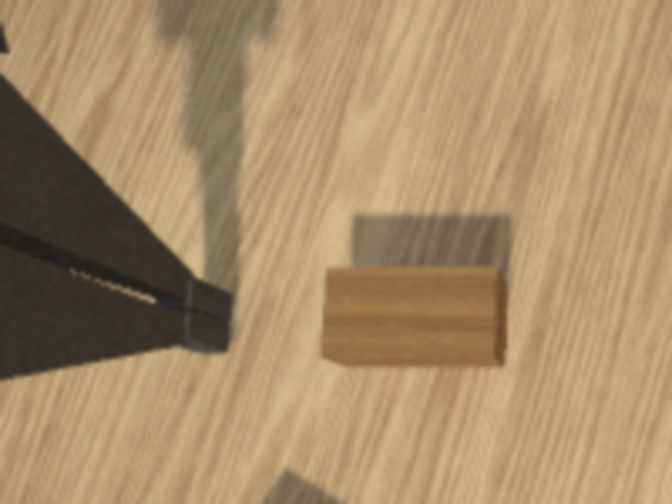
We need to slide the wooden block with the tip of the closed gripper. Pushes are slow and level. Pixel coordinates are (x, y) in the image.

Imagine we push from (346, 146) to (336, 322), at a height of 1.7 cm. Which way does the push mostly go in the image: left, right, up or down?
down

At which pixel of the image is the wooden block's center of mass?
(419, 318)

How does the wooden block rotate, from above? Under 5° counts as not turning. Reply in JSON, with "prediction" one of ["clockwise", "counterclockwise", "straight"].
{"prediction": "counterclockwise"}
